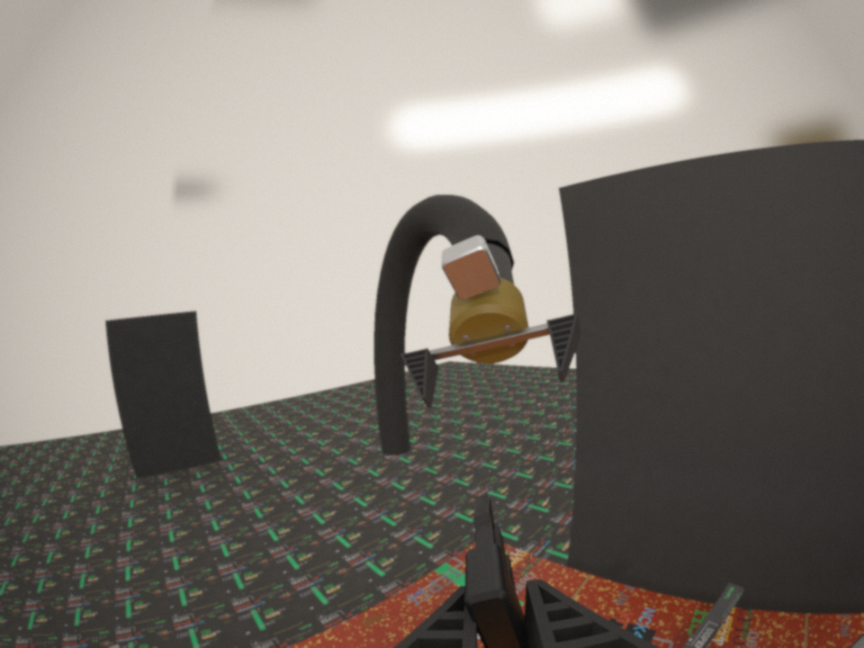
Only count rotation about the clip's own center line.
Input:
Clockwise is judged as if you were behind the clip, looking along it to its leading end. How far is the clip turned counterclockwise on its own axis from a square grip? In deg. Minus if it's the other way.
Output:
+13.7

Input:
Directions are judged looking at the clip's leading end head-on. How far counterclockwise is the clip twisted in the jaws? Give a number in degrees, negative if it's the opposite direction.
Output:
-13.7
